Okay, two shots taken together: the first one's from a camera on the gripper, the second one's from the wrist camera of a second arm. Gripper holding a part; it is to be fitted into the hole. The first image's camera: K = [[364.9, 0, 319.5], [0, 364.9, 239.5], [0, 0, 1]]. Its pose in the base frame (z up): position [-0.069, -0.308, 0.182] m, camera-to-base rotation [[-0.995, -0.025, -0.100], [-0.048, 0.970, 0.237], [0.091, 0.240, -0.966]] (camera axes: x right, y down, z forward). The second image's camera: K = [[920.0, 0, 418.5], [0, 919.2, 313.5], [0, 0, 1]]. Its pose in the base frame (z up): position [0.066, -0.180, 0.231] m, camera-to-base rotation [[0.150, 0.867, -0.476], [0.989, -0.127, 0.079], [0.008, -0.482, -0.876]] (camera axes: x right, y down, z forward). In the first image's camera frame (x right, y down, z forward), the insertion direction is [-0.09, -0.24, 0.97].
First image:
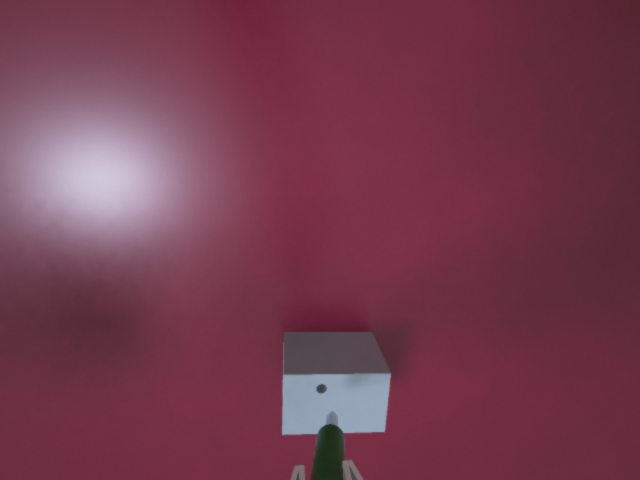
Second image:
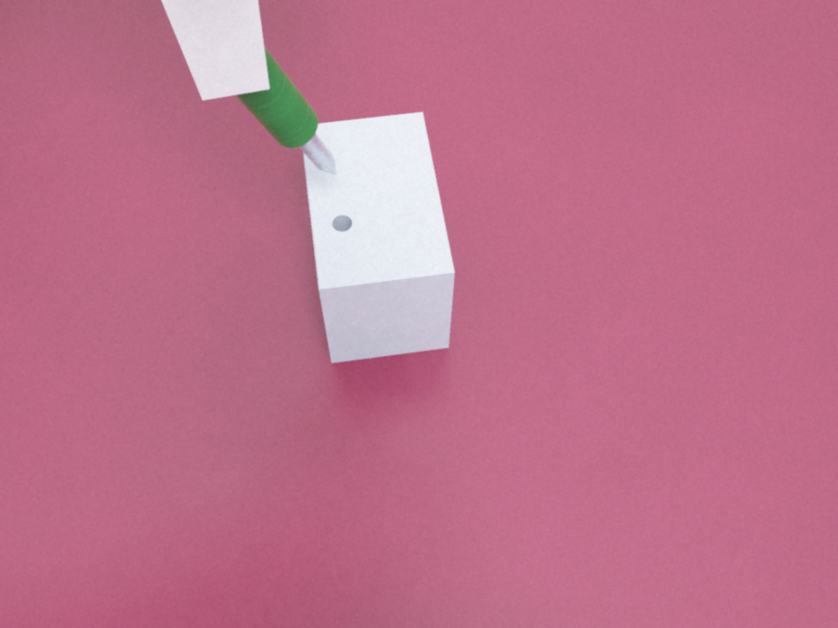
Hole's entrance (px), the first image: (321, 388)
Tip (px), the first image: (332, 411)
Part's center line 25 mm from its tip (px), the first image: (331, 433)
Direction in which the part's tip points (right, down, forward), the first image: [0.07, 0.07, 1.00]
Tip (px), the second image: (335, 173)
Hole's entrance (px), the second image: (342, 223)
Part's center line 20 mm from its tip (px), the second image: (309, 142)
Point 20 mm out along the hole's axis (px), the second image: (337, 182)
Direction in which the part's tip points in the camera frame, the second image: [0.26, 0.27, 0.93]
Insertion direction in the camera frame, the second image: [-0.01, 0.48, 0.88]
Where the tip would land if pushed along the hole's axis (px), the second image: (340, 212)
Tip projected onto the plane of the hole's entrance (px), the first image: (328, 388)

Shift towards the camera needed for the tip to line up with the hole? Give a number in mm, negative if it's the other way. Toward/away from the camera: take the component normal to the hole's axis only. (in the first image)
1

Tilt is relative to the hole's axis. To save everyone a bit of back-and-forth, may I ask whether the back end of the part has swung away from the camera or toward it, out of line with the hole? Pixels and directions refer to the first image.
Toward

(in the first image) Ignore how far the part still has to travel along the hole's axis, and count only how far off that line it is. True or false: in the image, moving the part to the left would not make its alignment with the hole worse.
True

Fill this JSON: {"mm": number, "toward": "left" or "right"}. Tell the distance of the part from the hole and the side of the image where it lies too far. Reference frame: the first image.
{"mm": 4, "toward": "right"}

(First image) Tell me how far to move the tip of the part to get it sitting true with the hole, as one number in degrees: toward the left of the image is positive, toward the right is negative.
6°

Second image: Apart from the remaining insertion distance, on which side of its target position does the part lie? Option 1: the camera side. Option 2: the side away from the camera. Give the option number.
2

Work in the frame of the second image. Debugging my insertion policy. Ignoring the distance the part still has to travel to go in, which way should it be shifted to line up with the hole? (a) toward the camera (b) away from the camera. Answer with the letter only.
a
